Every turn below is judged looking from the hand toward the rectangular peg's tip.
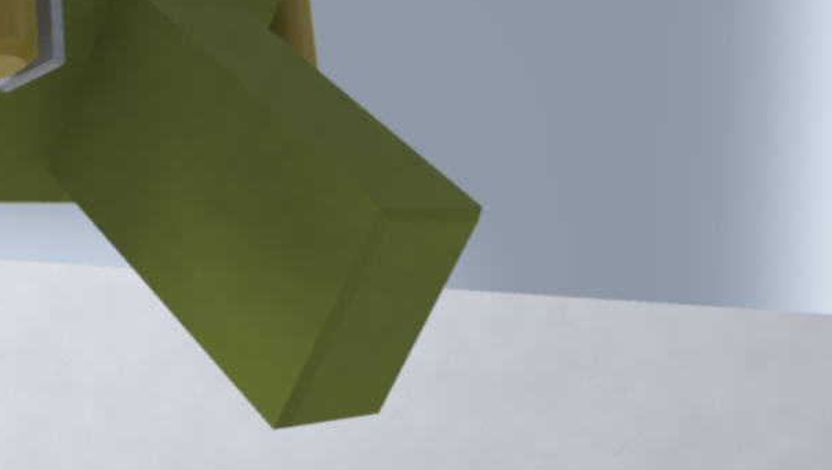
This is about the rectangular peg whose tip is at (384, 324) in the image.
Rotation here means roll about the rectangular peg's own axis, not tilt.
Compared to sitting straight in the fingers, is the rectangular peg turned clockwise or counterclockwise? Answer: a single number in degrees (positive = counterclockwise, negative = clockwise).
-11.0
